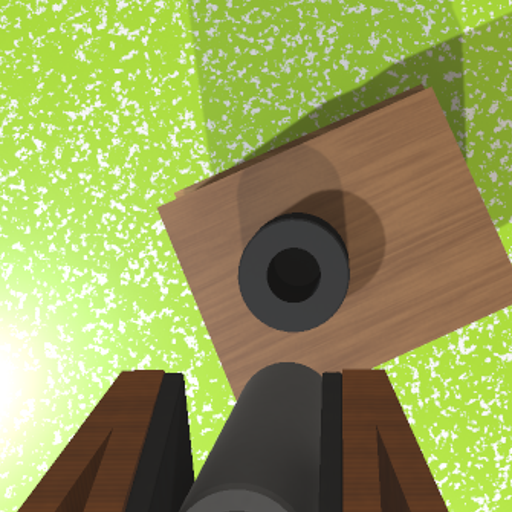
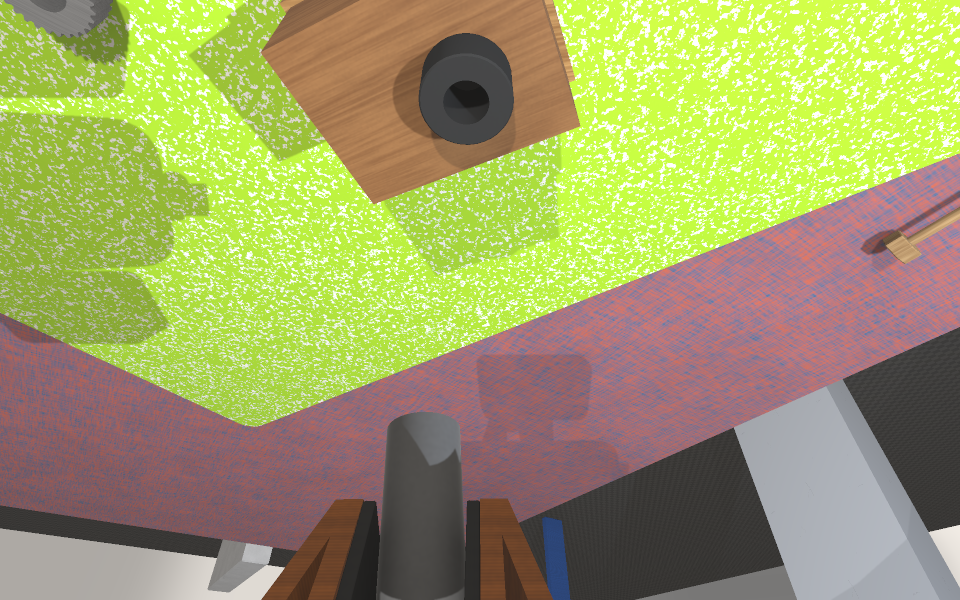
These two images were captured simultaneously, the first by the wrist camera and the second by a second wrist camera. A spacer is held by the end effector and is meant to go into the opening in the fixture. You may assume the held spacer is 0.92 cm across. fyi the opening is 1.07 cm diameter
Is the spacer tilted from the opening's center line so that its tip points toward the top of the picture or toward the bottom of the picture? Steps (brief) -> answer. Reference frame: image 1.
Tip at (287, 413)
10 mm back along its center line: (270, 463)
If it were straight, that would be at (278, 459)
The difference has a component of 3.8 px toward the bottom of the picture
At about 13.35 px/mm, that's 3.8 / 13.35 = 0.3 mm
Its rear end leans asin(0.3 / 10) = 2° that way, so its tip points toward the top of the picture
Answer: up

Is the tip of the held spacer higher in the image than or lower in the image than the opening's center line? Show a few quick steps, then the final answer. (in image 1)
Tip at (287, 413), opening at (293, 275)
Gap along the axis ≈ 80.7 mm
Pushed straight in, it lands at (316, 265)
Its miss has a component of 10.0 px toward the top of the picture
Scale that way ≈ 5.19 px/mm
Offset = 10.0 / 5.19 = 1.9 mm
Answer: higher

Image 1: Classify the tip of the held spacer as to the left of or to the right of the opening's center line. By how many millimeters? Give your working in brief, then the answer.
Tip at (287, 413), opening at (293, 275)
Gap along the axis ≈ 80.7 mm
Pushed straight in, it lands at (316, 265)
Its miss has a component of 22.3 px to the right
Scale that way ≈ 5.09 px/mm
Offset = 22.3 / 5.09 = 4.4 mm
Answer: 4.4 mm right

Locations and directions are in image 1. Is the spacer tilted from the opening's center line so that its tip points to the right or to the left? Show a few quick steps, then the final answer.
Tip at (287, 413)
10 mm back along its center line: (270, 463)
If it were straight, that would be at (278, 459)
The difference has a component of 7.7 px to the left
At about 12.79 px/mm, that's 7.7 / 12.79 = 0.6 mm
Its rear end leans asin(0.6 / 10) = 3° that way, so its tip points to the right
Answer: right
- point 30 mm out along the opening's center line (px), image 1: (282, 309)
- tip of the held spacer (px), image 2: (423, 430)
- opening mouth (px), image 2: (466, 103)
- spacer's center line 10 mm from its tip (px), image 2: (422, 510)
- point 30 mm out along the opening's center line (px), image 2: (464, 180)
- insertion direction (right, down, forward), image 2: [-0.01, -0.75, 0.66]
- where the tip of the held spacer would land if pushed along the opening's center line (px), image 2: (447, 111)
